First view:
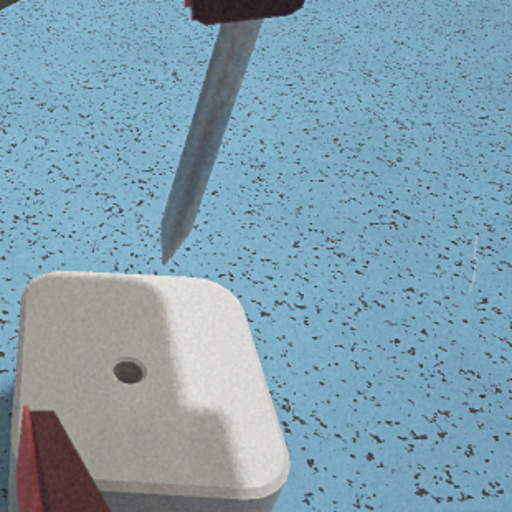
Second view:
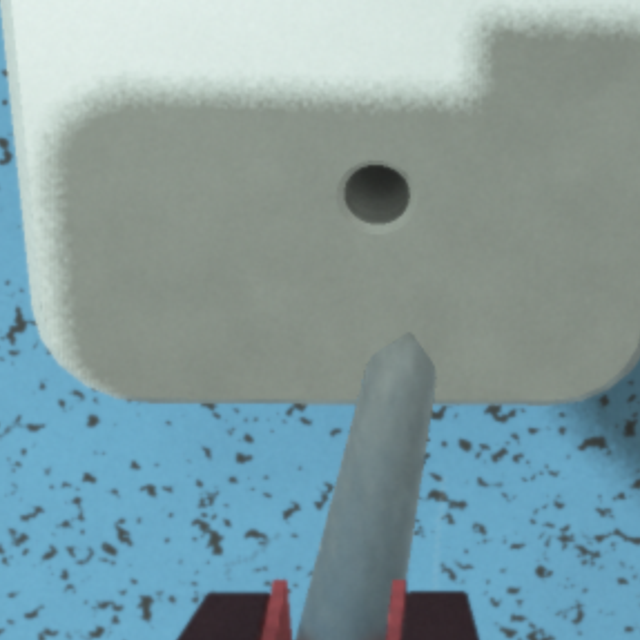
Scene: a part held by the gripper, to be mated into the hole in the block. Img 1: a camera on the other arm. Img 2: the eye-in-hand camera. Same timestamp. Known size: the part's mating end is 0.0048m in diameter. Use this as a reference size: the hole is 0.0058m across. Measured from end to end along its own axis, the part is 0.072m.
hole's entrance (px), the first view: [128, 370]
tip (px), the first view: [164, 263]
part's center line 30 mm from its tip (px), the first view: [221, 86]
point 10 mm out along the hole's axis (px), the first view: [135, 333]
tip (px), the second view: [408, 337]
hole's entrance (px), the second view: [376, 197]
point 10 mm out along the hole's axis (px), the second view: [369, 243]
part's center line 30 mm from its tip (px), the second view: [366, 543]
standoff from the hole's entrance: 29.8 mm
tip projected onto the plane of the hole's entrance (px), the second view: [423, 182]
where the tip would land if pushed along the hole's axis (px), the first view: [138, 386]
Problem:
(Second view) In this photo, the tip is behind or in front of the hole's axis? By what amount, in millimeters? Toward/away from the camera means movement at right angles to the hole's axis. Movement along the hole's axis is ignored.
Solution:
in front, 2.0 mm
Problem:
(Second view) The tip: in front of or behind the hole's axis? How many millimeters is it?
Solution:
in front, 2.0 mm
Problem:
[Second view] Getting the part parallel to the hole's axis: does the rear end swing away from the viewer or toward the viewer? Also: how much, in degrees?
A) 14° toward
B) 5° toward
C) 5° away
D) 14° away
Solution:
C
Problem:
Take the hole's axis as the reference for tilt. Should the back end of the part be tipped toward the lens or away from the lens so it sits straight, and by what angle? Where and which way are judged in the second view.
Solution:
Away from the lens, 5°
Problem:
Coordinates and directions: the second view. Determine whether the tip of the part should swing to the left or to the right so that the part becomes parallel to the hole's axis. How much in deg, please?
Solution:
left, 2°
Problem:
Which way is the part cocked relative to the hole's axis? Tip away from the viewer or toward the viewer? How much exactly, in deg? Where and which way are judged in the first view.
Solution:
toward, 3°
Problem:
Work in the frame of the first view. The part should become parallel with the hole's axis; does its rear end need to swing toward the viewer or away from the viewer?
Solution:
toward
